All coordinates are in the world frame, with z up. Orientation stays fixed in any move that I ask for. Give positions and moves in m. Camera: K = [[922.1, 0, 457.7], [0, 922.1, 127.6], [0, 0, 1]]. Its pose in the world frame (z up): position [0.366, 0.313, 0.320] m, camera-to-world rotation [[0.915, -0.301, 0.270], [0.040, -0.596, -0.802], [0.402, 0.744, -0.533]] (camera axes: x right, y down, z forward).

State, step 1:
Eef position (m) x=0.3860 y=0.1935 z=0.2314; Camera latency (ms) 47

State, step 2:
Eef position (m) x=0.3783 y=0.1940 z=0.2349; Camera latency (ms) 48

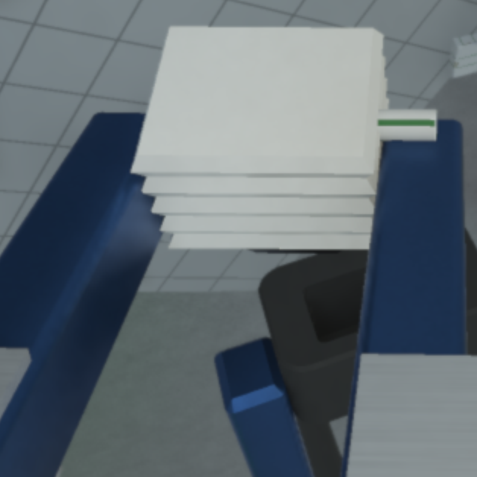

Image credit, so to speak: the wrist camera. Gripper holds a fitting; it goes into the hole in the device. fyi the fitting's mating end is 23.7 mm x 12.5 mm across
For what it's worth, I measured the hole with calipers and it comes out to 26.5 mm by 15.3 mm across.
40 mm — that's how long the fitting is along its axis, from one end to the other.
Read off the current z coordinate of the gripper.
0.2349

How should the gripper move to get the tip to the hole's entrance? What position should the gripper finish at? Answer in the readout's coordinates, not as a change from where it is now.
x=0.3905 y=0.1631 z=0.2357

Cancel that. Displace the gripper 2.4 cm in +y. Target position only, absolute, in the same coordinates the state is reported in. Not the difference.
x=0.3783 y=0.2180 z=0.2349
